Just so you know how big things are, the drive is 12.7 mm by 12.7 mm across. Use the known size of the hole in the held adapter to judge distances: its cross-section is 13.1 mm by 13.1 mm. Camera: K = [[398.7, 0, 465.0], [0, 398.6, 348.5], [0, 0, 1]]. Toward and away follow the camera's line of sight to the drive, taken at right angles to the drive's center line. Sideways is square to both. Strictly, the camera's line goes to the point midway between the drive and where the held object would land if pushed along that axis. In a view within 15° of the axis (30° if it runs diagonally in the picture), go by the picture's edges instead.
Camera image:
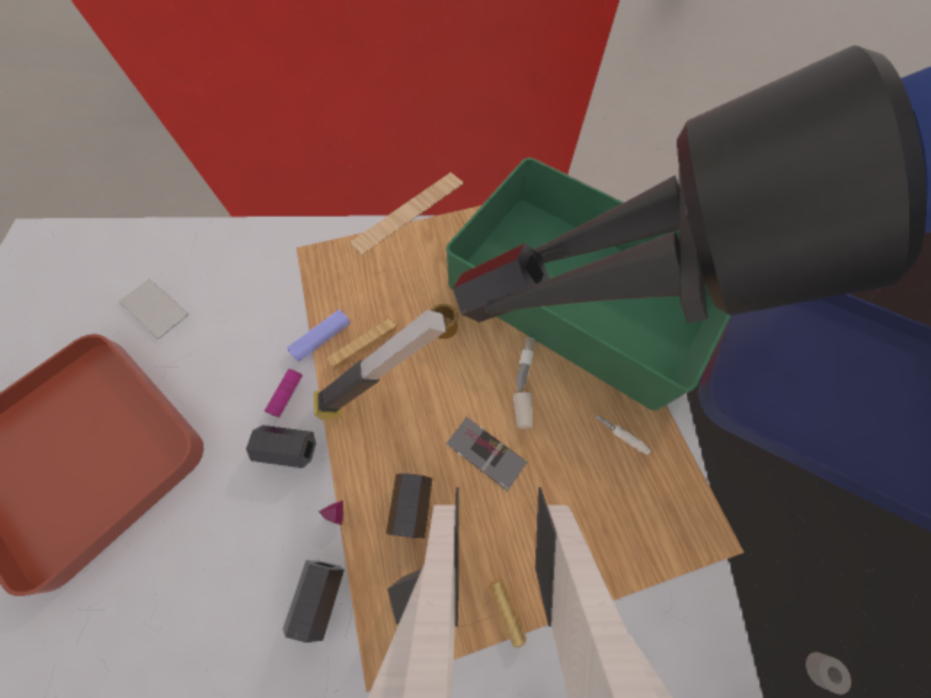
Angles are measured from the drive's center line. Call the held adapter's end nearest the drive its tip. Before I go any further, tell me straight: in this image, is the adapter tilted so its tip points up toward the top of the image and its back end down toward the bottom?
Yes
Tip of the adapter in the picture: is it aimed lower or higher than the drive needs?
higher
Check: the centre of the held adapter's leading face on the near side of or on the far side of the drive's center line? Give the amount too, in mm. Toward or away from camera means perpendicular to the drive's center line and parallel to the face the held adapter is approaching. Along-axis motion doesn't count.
far side, 1.9 mm
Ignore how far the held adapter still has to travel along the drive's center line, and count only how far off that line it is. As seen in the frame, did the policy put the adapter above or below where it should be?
Below
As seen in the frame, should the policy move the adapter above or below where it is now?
Above
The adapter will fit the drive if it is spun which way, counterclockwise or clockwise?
counterclockwise
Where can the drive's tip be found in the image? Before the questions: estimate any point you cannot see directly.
(436, 320)
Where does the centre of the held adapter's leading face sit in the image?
(470, 298)
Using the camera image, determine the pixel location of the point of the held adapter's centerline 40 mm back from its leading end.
(529, 273)
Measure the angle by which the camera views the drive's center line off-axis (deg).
50.1 deg
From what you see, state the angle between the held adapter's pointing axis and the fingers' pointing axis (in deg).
5.3 deg
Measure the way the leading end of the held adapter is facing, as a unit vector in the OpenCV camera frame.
[-0.74, 0.23, 0.64]
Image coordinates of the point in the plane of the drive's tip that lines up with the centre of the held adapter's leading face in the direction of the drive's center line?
(438, 321)
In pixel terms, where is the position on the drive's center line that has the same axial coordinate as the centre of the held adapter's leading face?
(467, 297)
